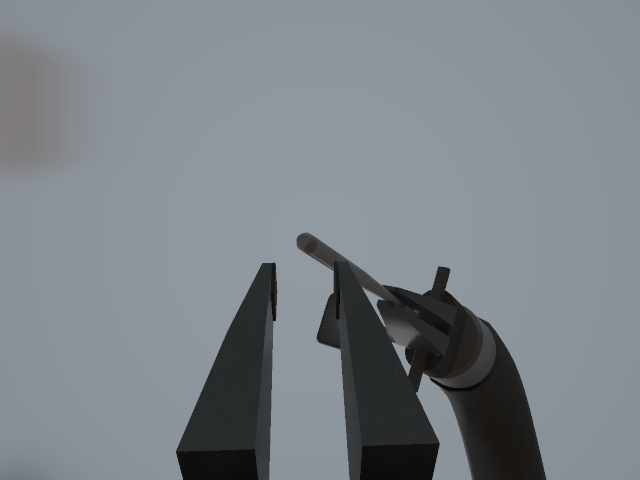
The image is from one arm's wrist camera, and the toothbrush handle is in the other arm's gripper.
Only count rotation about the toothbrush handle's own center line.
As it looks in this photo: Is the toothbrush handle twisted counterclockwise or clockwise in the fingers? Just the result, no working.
clockwise
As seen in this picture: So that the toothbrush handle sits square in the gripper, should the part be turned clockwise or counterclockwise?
counterclockwise
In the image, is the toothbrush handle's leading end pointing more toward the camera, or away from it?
toward
